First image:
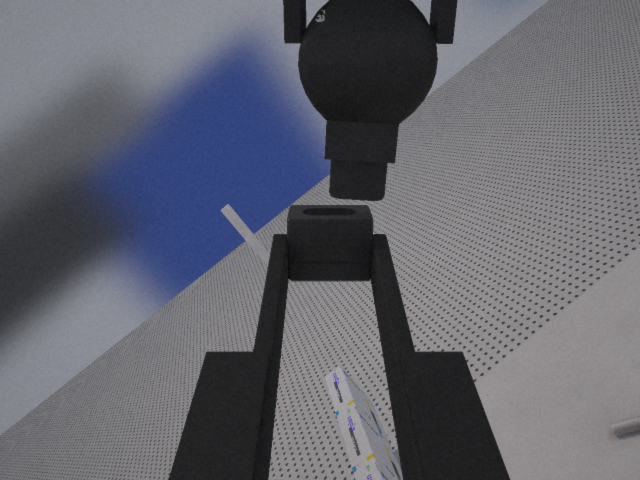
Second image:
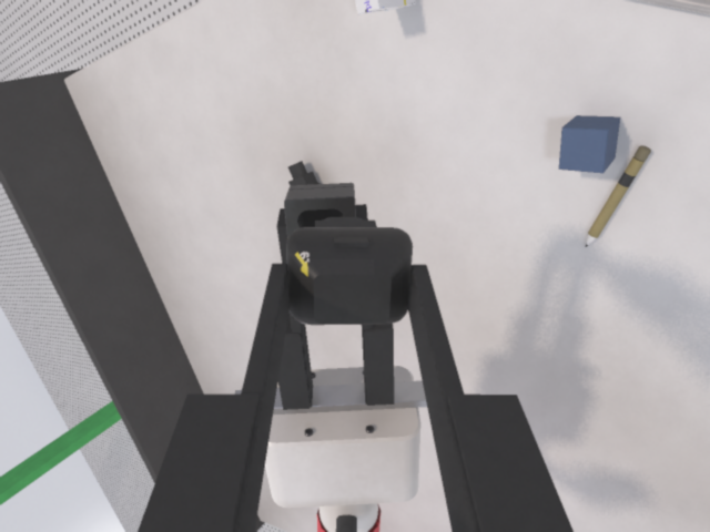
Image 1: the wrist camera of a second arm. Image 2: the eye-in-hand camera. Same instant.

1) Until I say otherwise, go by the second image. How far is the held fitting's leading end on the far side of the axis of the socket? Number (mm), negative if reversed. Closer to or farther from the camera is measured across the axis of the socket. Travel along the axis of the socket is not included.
0
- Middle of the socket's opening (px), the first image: (329, 211)
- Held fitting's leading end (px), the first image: (356, 196)
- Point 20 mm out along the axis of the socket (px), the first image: (330, 157)
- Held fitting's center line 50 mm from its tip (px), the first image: (367, 46)
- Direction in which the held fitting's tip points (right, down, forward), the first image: [-0.04, 0.94, 0.35]
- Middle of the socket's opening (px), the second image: (320, 220)
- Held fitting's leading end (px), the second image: (343, 227)
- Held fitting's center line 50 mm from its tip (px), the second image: (349, 280)
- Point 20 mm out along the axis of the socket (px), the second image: (318, 236)
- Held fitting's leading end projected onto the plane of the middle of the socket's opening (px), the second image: (343, 222)
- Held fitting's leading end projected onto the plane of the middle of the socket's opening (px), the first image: (356, 212)
